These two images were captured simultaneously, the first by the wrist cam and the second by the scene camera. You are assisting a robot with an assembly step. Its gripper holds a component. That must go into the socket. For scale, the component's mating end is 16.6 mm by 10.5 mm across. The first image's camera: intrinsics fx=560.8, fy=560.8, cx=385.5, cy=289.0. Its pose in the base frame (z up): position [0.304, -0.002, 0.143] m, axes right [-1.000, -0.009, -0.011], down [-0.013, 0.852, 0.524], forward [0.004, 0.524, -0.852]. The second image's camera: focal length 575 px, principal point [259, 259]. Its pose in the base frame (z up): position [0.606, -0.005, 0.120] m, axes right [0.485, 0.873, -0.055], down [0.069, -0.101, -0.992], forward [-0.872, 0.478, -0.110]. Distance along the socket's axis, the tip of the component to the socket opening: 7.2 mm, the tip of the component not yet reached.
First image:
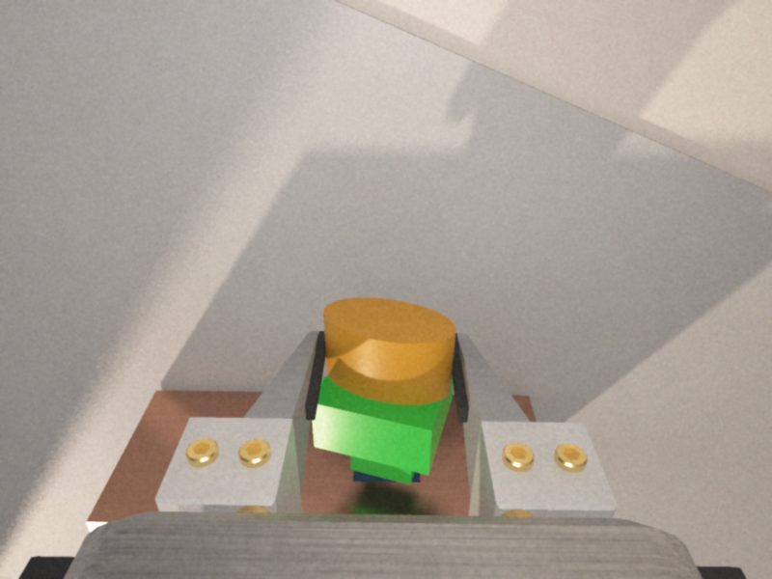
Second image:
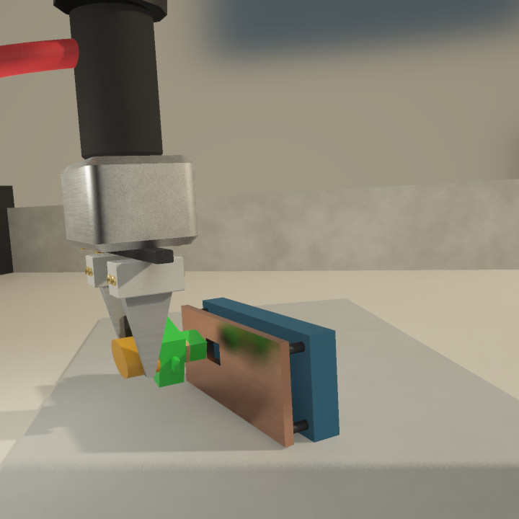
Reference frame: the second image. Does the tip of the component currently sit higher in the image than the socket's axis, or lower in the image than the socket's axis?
higher

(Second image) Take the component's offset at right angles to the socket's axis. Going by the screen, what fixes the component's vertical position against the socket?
Bring it lower

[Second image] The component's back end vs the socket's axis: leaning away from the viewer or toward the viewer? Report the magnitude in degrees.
0 degrees

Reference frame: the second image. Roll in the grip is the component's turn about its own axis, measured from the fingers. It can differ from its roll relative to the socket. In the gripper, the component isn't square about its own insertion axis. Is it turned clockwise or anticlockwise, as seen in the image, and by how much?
clockwise, 17°

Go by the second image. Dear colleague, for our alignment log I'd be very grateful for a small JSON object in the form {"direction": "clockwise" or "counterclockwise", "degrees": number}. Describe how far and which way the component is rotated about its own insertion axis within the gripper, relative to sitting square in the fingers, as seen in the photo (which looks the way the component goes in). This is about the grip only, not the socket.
{"direction": "clockwise", "degrees": 17}

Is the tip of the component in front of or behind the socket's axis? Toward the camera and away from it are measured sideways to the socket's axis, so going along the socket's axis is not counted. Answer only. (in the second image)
in front

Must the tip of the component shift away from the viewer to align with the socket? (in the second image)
yes

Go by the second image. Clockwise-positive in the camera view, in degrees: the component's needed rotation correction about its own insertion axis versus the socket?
-17°
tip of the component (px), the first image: [386, 463]
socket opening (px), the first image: [386, 463]
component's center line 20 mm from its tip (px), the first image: [386, 409]
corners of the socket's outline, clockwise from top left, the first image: [355, 446], [418, 447], [420, 482], [352, 481]
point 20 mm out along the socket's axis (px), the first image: [387, 412]
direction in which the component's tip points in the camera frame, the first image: [-0.01, 0.85, 0.52]
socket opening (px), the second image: [213, 351]
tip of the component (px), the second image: [201, 343]
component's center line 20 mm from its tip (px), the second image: [168, 349]
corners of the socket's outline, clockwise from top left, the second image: [205, 337], [219, 344], [220, 366], [207, 358]
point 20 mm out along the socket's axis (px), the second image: [180, 357]
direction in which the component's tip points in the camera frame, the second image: [0.87, -0.10, 0.48]
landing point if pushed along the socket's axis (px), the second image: [212, 341]
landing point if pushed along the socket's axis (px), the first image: [386, 481]
